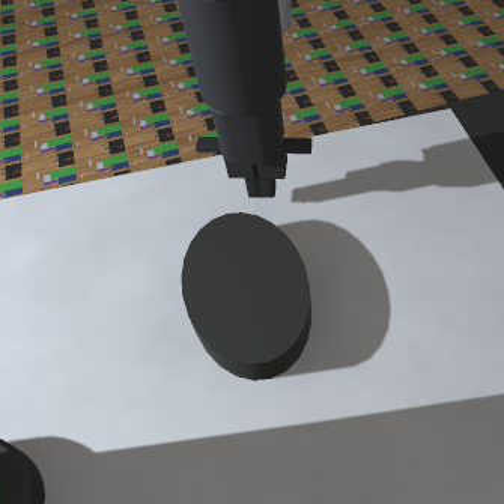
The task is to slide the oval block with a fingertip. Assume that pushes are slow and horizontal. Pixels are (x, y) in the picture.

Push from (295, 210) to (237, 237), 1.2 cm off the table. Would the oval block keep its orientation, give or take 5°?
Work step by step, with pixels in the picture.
In the picture, it goes mostly left.
The center of mass is at (247, 290).
The push's line passes above the center of mass.
Pushing left, above the center of mass, turns it counterclockwise.
Answer: No
